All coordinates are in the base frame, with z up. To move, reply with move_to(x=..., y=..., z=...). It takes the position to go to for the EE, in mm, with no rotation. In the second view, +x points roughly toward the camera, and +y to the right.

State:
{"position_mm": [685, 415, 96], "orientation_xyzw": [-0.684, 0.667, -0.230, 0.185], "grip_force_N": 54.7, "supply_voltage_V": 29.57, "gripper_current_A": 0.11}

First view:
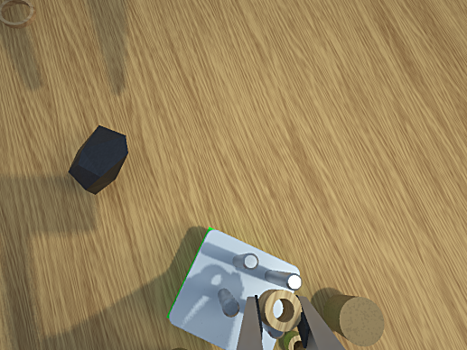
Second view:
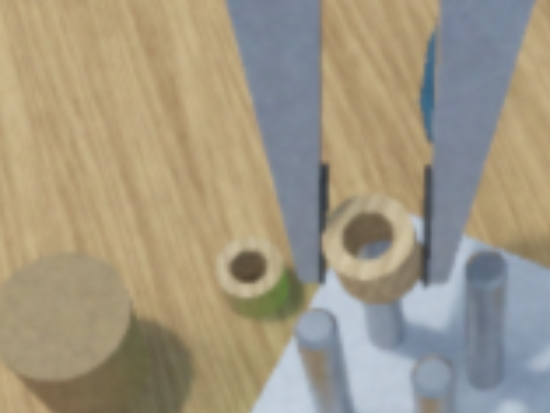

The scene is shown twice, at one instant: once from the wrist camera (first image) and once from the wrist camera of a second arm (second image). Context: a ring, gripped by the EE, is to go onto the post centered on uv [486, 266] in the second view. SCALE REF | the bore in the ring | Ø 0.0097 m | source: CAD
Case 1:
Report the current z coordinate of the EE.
96
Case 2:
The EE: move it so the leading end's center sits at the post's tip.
move_to(x=684, y=435, z=93)
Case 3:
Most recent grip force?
54.7 N
